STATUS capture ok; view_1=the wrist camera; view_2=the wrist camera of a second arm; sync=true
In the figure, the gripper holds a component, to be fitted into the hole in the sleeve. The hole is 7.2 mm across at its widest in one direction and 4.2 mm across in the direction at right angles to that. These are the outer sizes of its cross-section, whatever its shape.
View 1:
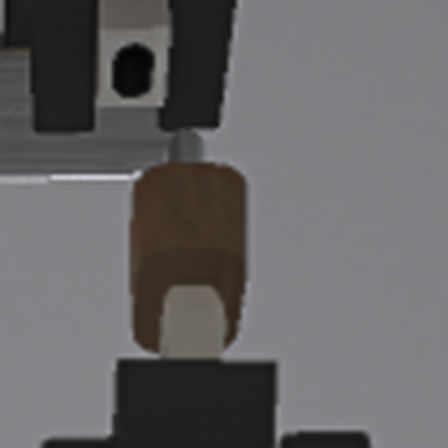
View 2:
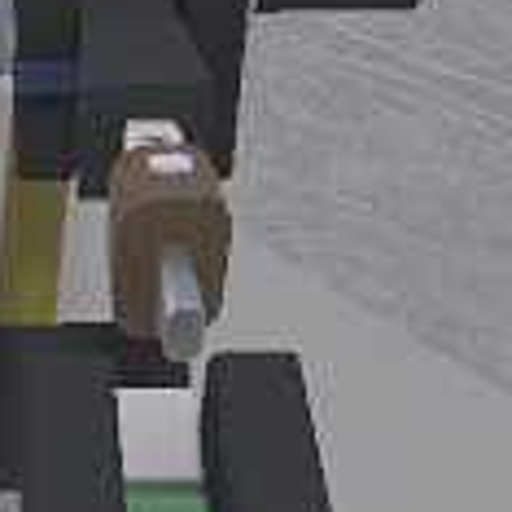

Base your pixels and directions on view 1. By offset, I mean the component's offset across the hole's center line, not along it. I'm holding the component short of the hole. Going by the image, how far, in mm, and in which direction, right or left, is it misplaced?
4.5 mm, right

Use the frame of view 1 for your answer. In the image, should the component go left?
Yes

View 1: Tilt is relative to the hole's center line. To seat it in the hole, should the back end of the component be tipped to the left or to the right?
right
